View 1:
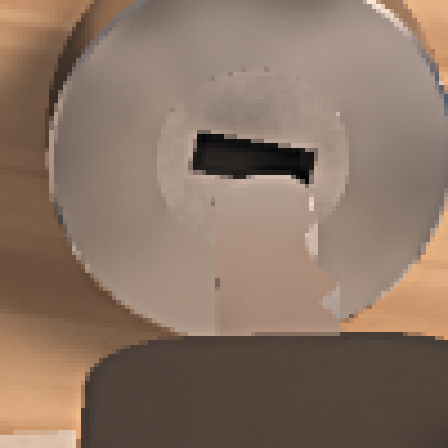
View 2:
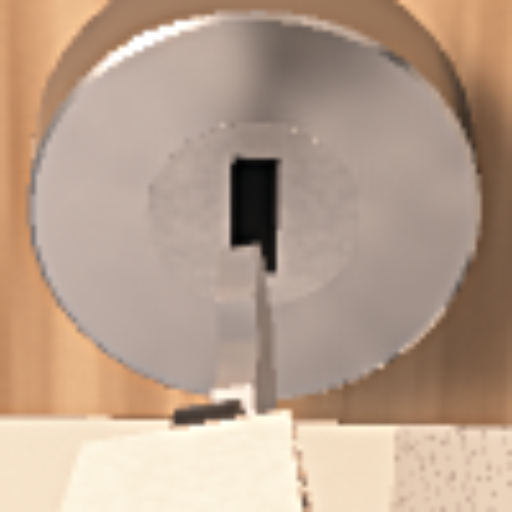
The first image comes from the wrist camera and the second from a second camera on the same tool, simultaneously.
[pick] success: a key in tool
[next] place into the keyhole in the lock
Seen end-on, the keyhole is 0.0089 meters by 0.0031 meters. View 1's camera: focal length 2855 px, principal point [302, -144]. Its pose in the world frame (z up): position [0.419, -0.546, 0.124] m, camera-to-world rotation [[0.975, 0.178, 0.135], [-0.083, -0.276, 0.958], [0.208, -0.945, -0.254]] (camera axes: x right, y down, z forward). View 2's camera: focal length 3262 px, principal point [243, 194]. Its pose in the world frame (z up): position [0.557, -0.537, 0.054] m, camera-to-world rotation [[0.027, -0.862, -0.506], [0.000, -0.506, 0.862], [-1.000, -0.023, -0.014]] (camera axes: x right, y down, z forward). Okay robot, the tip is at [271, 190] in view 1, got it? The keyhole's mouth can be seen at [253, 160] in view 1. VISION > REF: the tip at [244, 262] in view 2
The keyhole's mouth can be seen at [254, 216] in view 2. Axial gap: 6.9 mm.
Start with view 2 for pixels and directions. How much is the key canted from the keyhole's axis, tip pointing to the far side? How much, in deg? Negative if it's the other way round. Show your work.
If it were straight, the key would be seen about 32° from end-on
It's seen about 34° from end-on
Its tail end leans 34 - 32 = 2° to the far side, so its tip points to the near side
Answer: -2

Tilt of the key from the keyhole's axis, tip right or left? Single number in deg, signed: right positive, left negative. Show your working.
Tip at [244, 262]
10 mm back along its center line: [244, 354]
If it were straight, that would be at [244, 348]
The difference has a component of 0.2 px right
At about 16.43 px/mm, that's 0.2 / 16.43 = 0.0 mm
Its tail end leans asin(0.0 / 10) = 0° that way
Answer: 0

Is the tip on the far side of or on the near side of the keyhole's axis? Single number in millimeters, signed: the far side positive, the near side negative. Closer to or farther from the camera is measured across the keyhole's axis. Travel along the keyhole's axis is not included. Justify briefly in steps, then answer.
View 2: tip at [244, 262], keyhole at [254, 216]
View 1: tip at [271, 190], keyhole at [253, 160]
Let g be the gap along the axis, d the offset away from view 2's camera, and s the offset to the right in view 2
s ≈ -0.7 mm
In view 2 it looks 2.9 mm out along the axis: 0.51 g + 0.86 d = 2.9
In view 1 it looks 0.9 mm across the axis (right is positive): -0.94 d - 0.33 s = 0.9
Solving: g = 6.9 mm, d = -0.7 mm
Answer: -0.7

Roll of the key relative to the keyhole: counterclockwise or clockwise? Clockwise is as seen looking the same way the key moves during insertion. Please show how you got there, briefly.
Across its tip, its midline runs from [225, 265] to [262, 259]
Matched to the keyhole, that would run from [225, 261] to [262, 262]
So it's rolled about 13° counterclockwise
Answer: counterclockwise
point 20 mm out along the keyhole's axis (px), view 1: [273, 275]
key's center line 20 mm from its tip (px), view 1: [280, 311]
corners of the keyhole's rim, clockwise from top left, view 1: [197, 130], [317, 151], [308, 190], [189, 170]
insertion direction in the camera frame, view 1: [-0.08, -0.28, 0.96]
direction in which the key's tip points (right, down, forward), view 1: [-0.04, -0.27, 0.96]
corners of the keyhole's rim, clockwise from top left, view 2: [231, 156], [280, 157], [276, 274], [228, 273]
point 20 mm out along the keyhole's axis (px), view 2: [255, 386]
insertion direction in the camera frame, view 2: [0.00, -0.51, 0.86]
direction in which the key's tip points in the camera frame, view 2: [0.00, -0.54, 0.84]
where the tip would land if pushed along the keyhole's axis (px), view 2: [243, 206]
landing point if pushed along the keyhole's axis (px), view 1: [264, 153]

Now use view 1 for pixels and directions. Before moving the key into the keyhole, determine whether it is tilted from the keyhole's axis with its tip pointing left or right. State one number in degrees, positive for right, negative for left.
+2

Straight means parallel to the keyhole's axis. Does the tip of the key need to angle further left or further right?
Further left
